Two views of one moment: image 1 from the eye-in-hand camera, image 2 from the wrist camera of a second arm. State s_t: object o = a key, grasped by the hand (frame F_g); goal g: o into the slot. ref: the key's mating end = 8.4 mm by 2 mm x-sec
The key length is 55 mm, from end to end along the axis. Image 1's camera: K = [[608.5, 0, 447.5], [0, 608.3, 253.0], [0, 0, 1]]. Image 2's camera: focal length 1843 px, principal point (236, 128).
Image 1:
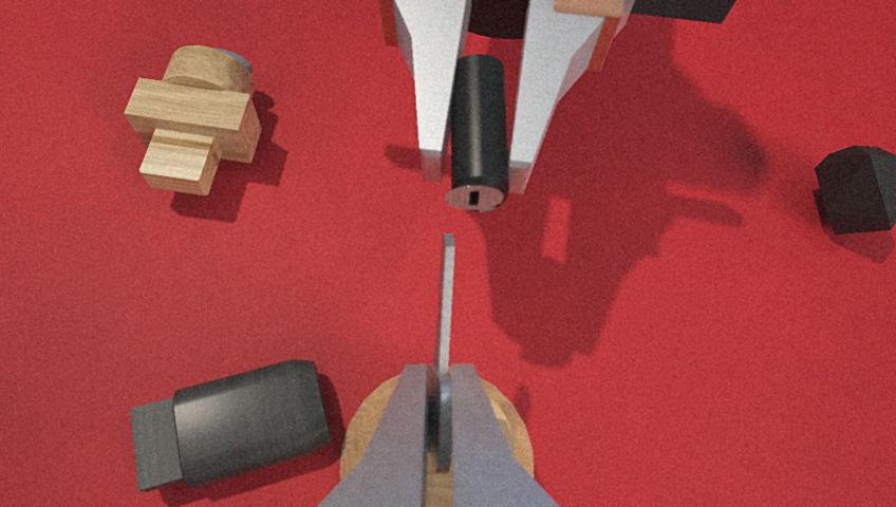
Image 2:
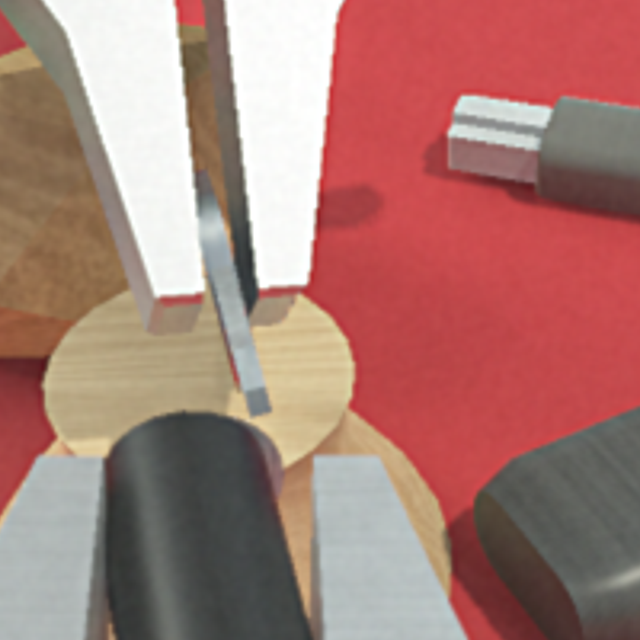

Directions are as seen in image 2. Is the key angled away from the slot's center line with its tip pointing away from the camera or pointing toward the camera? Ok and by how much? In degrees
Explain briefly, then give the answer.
Tip at (258, 402)
50 mm back along its center line: (217, 263)
If it were straight, that would be at (184, 127)
The difference has a component of 126.1 px away from the camera
At about 7.54 px/mm, that's 126.1 / 7.54 = 16.7 mm
Its tail end leans asin(16.7 / 50) = 20° that way, so its tip points toward the camera
=> toward, 20°
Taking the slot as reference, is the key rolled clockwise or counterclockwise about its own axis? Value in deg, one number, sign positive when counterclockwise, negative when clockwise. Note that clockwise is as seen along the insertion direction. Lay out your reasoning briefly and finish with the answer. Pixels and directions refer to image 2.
Across its tip, its midline runs from (246, 405) to (269, 399)
Matched to the slot, that would run from (246, 402) to (269, 401)
So it's rolled about 12° clockwise
=> -12
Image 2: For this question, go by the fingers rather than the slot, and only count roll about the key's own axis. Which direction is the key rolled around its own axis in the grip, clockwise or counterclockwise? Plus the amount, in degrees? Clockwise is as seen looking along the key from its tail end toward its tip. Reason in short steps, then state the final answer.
Across its tip, its midline runs from (246, 405) to (269, 399)
Square in the fingers, that would run from (246, 403) to (269, 401)
So it's rolled about 11° clockwise
=> clockwise, 11°
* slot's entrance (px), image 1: (474, 198)
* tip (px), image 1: (447, 233)
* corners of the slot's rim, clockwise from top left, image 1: (469, 190), (479, 190), (478, 205), (468, 205)
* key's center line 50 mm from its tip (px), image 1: (435, 443)
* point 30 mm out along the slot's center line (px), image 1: (476, 319)
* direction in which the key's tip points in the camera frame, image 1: [0.06, -1.00, -0.01]
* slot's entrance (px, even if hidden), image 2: (199, 483)
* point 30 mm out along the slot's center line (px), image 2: (156, 283)
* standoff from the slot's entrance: 9.3 mm
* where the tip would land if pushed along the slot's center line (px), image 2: (276, 470)
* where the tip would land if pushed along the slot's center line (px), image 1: (447, 197)
